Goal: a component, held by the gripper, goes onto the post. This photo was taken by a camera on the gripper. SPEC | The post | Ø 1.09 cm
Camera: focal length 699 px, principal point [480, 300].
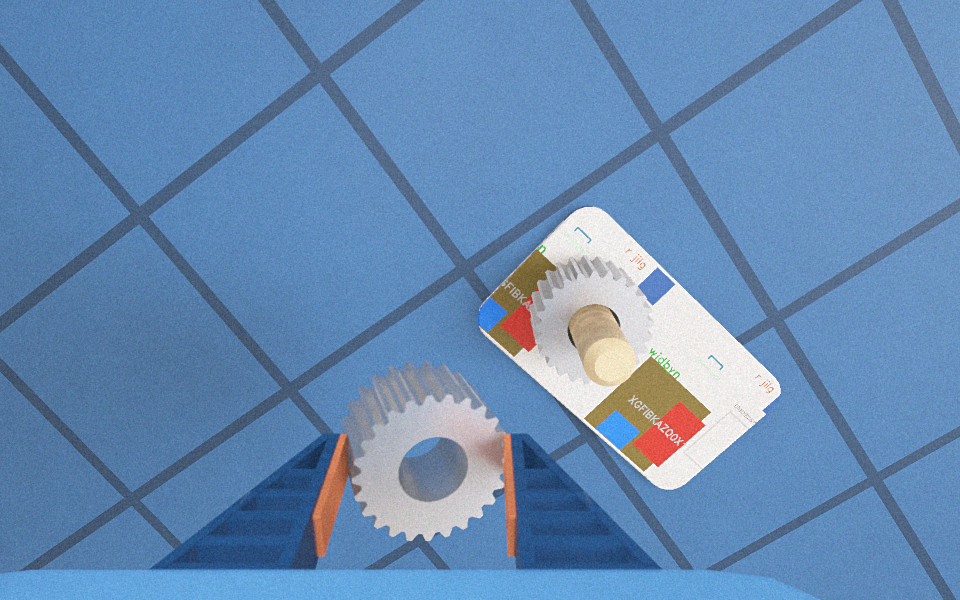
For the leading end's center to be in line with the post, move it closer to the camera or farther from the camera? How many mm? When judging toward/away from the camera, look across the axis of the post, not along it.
5 mm closer
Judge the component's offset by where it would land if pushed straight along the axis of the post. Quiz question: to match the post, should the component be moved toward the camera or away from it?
Toward it
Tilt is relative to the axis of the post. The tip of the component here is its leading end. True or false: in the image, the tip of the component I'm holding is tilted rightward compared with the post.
False
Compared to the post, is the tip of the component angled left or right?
Left.
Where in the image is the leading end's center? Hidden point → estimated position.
[413, 428]
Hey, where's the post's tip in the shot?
[611, 366]
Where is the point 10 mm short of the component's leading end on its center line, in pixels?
[425, 452]
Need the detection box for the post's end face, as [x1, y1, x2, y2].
[594, 350, 628, 381]
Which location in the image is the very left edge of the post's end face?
[594, 367]
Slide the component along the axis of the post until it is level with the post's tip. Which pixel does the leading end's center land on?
[417, 407]
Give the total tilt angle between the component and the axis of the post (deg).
18
